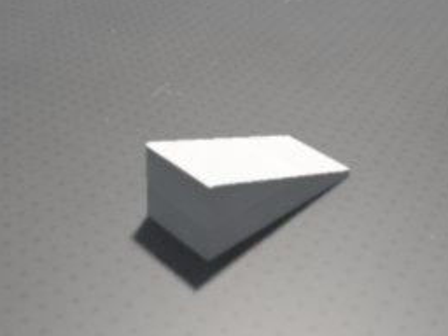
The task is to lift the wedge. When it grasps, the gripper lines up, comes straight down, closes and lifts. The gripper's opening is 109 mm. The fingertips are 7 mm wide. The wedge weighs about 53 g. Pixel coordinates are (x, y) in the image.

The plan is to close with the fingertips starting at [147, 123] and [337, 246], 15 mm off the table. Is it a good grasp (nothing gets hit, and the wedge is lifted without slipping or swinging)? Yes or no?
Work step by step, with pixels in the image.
Way in: clear.
The fingers overlap it by 10 mm from their tips.
Width at the pads: 35 mm
Once gripped, the pads press on it head-on.
Weight: about 53 g
Center of mass: [233, 182], 2 mm horizontally from the middle of where it's gripped
The pads can hold that.
Answer: Yes
